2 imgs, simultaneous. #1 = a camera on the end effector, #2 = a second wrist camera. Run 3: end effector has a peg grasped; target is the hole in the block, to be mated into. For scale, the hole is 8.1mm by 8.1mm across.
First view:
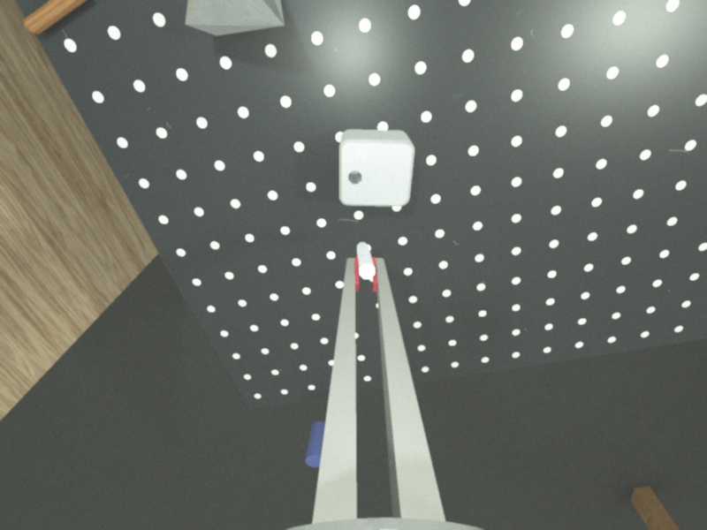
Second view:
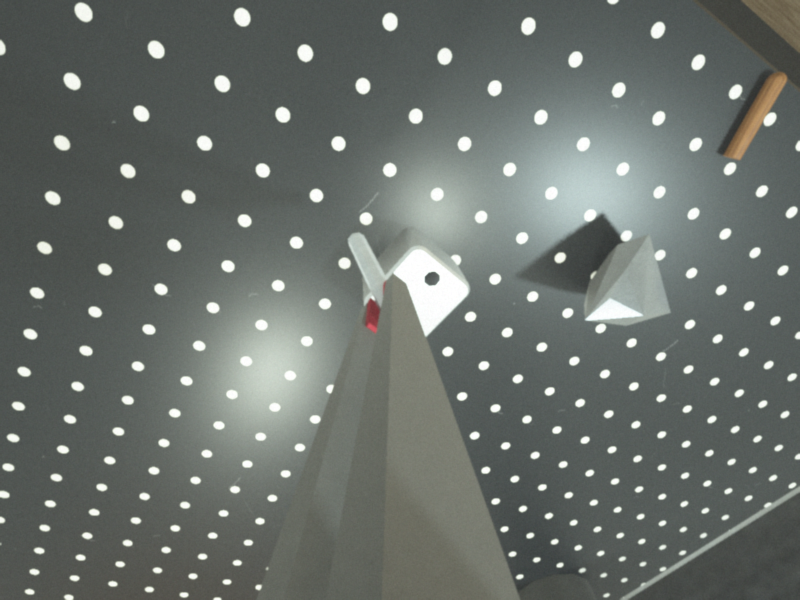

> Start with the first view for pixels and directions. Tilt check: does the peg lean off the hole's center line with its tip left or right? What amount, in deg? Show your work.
Tip at (362, 248)
50 mm back along its center line: (365, 265)
If it were straight, that would be at (364, 293)
The difference has a component of 2.2 px right
At about 1.98 px/mm, that's 2.2 / 1.98 = 1.1 mm
Its tail end leans asin(1.1 / 50) = 1° that way, so its tip points left
=> 1° left
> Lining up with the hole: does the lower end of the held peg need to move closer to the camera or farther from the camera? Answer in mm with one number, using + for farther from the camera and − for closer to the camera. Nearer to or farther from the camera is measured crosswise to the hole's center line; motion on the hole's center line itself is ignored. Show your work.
The first view: tip at (362, 248), hole at (355, 177)
The second view: tip at (356, 240), hole at (432, 278)
Let g be the gap along the axis, d the offset away from the first view's camera, and s the offset to the right in the first view
s ≈ 2.8 mm
In the first view it looks 43.5 mm out along the axis: 0.3 g + 0.95 d - 0.02 s = 43.5
In the second view it looks -28.2 mm out along the axis: 0.45 g - 0.78 d + 0.45 s = -28.2
Solving: g = 9.1 mm, d = 43.0 mm
=> -43.0
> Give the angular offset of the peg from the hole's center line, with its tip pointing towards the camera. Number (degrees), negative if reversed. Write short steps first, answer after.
If it were straight, the peg would be seen about 28° from end-on
It's seen about 10° from end-on
Its tail end leans 28 - 10 = 18° closer to the camera, so its tip points farther from the camera
=> -18
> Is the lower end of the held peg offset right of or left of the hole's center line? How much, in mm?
2.8 mm right
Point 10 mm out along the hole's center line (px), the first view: (355, 182)
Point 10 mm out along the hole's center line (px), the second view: (435, 287)
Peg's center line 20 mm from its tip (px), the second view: (368, 265)
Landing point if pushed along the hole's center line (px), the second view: (356, 233)
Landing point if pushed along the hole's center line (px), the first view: (362, 241)
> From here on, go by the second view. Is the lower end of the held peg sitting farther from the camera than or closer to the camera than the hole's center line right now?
Closer
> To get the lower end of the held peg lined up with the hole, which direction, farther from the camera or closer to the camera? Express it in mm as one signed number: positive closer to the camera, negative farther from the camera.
-31.4
